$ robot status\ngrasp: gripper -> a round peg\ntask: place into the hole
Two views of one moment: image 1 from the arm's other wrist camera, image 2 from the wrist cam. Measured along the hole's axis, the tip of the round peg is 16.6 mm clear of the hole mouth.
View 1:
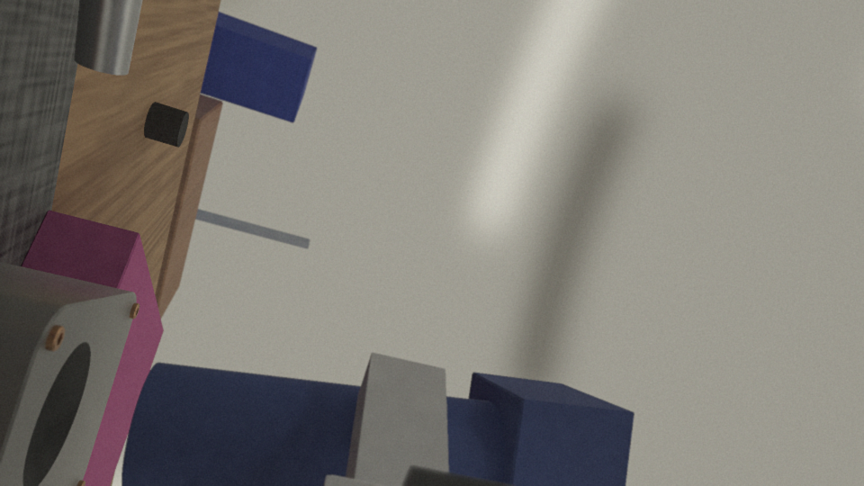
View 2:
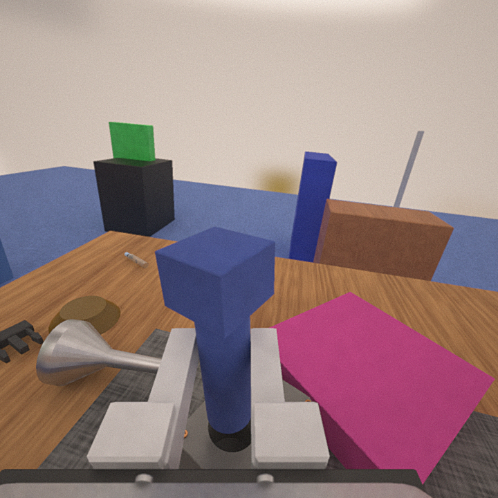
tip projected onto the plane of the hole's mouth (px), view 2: (228, 427)
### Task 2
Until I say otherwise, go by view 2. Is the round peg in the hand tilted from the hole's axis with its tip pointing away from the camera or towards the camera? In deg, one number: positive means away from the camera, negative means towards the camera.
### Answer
-1
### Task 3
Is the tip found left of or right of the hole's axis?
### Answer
left
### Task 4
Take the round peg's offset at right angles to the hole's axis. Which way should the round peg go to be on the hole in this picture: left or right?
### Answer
right
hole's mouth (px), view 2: (232, 424)
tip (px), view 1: (143, 425)
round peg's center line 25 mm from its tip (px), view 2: (227, 379)
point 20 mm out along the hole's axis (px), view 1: (160, 430)
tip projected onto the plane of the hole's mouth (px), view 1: (57, 411)
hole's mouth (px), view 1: (60, 413)
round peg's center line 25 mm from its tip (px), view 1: (263, 436)
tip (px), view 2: (229, 409)
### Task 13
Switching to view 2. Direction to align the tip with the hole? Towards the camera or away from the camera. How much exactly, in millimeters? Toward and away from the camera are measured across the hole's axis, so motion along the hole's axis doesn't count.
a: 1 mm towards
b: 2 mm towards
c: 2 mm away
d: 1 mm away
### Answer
c
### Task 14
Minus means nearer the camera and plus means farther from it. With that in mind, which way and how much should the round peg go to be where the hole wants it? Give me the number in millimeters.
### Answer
+2 mm
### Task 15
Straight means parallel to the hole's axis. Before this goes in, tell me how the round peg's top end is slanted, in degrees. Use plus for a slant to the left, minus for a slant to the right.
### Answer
+6°
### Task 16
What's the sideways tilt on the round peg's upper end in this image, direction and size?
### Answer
Left, 6°
